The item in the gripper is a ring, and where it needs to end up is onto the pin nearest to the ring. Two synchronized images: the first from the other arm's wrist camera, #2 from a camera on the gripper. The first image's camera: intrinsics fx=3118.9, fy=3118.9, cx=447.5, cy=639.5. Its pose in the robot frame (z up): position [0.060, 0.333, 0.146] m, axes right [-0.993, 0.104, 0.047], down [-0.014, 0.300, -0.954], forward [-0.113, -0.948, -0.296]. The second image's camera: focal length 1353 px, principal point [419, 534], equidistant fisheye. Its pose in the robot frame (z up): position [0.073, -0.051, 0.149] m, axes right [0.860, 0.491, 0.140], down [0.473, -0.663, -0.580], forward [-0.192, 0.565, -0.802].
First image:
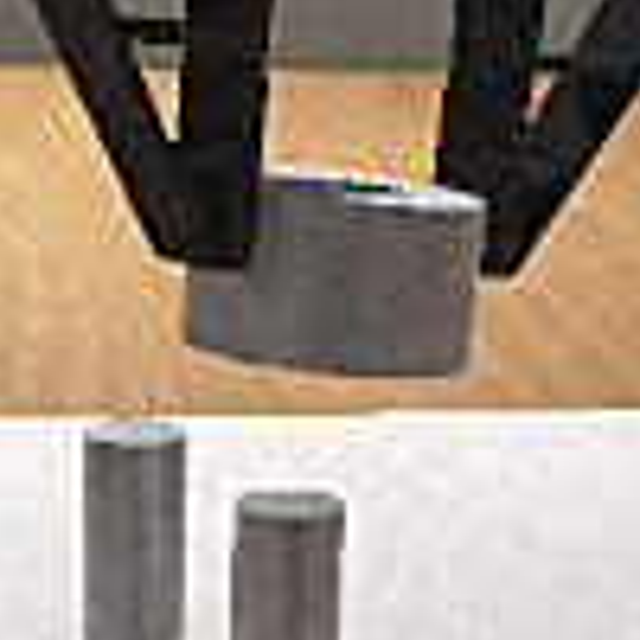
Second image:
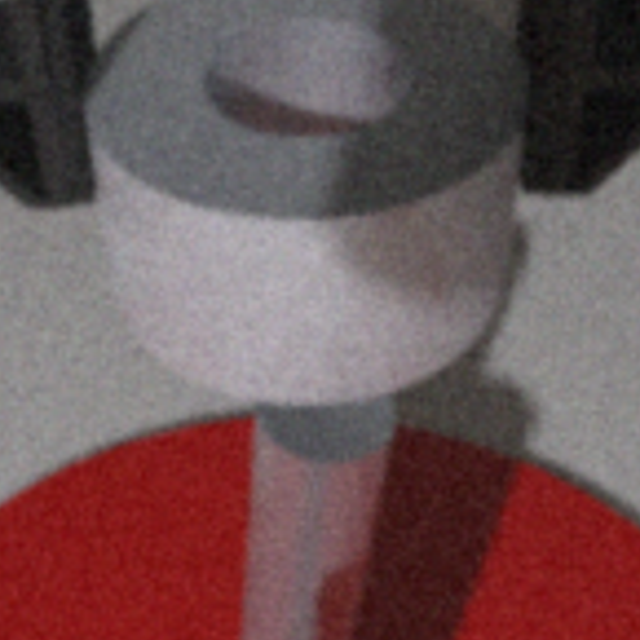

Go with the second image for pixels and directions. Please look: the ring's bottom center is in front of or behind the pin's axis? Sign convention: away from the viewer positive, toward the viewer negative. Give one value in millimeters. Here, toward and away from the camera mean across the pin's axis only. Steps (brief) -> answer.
The second image: bottom at [309, 258], pin at [326, 408]
The first image: bottom at [323, 353], pin at [289, 502]
Let g be the gap along the axis, d the offset away from the second image's camera, and s the offset to the right in the second image
s ≈ -2.8 mm
In the second image it looks 11.3 mm out along the axis: 0.66 g + 0.75 d + 0.01 s = 11.3
In the first image it looks 15.6 mm out along the axis: 0.97 g - 0.22 d - 0.13 s = 15.6
Solving: g = 15.9 mm, d = 1.1 mm
Final answer: 1.1

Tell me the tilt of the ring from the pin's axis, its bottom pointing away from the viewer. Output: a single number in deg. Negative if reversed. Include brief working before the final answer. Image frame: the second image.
Bottom at [309, 258]
10 mm back along its center line: [307, 157]
If it were straight, that would be at [321, 157]
The difference has a component of 1.6 px toward the viewer
At about 8.6 px/mm, that's 1.6 / 8.6 = 0.2 mm
Its top leans asin(0.2 / 10) = 1° that way, so its bottom points away from the viewer
Final answer: 1
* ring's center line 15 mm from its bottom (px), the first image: [338, 209]
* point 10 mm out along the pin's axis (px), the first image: [292, 409]
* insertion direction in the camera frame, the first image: [-0.05, 0.95, 0.30]
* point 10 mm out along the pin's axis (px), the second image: [337, 327]
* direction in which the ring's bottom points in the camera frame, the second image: [-0.04, 0.57, 0.82]
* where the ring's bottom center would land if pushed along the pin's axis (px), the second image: [294, 395]
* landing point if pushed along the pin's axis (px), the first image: [318, 502]

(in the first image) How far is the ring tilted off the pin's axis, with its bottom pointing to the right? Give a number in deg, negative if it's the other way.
-4

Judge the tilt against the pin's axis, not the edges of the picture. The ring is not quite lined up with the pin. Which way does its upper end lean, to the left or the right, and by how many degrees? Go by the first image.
To the right, 4°
